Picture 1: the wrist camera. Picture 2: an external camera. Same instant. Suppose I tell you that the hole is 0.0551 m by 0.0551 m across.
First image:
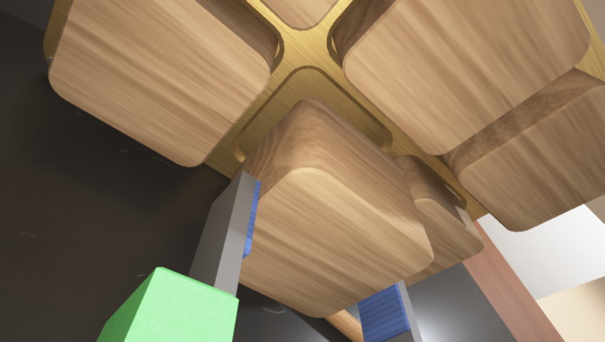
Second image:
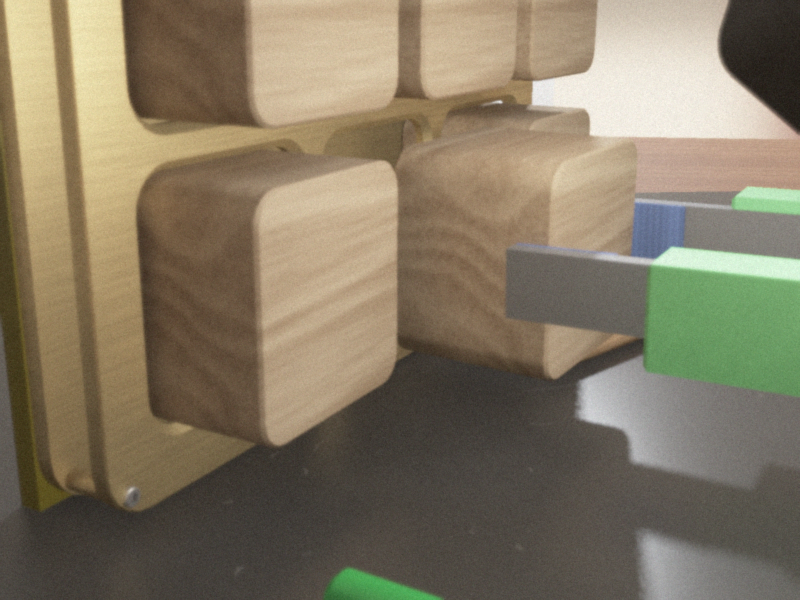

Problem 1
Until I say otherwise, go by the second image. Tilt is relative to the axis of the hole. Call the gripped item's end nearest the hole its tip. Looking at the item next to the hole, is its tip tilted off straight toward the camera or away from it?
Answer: Its tip is tilted off away from the camera.
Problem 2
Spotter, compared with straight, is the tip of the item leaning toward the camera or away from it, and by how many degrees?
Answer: Away from the camera, 3°
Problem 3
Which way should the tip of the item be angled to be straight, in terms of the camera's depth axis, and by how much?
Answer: Toward the camera, 3°
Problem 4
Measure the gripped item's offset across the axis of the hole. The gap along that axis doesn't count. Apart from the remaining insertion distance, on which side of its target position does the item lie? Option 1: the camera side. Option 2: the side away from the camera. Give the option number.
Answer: 2
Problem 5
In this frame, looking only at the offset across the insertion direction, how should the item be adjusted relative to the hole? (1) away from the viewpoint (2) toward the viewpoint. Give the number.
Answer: 2
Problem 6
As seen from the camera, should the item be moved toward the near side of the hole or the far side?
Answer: near
